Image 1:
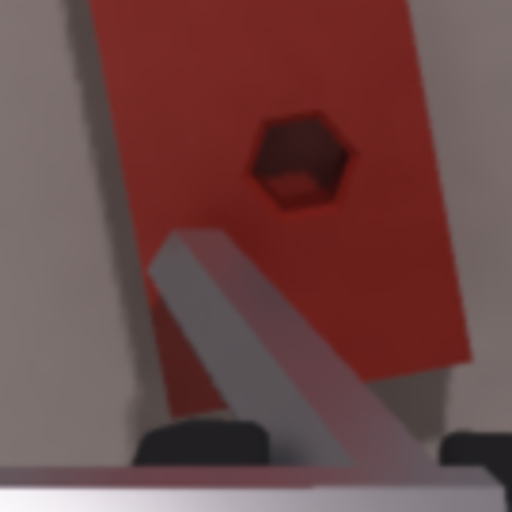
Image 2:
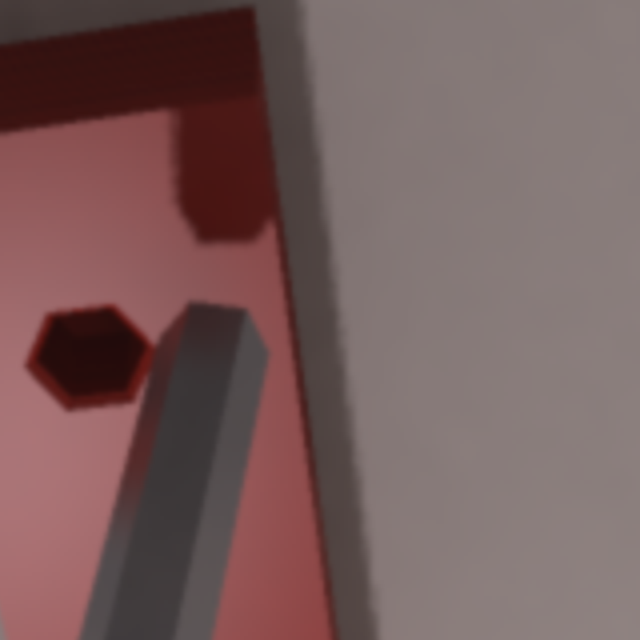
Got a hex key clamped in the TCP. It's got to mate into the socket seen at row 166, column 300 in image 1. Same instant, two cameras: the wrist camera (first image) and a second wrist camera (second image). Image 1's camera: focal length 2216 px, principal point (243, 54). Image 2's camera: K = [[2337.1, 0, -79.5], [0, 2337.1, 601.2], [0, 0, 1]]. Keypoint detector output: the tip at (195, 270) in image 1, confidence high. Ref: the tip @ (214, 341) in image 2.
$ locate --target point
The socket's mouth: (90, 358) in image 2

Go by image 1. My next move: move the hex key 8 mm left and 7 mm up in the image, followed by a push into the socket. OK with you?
No. That move goes the wrong way. Tilt the hex key's tail end 7° left, pivoting on its tip. Twist it 13° counterclockwise, as seen from its tail end. Move the hex key 8 mm right and 7 mm up in the image. Then push it straight in.
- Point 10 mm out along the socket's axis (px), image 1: (306, 186)
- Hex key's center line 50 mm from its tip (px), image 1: (311, 425)
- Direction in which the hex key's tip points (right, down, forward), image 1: [-0.14, -0.06, 0.99]
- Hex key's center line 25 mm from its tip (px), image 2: (157, 588)
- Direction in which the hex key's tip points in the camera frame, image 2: [0.22, -0.63, 0.74]
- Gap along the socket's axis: 8 mm
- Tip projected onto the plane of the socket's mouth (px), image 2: (214, 278)
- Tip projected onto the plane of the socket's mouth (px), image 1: (195, 250)
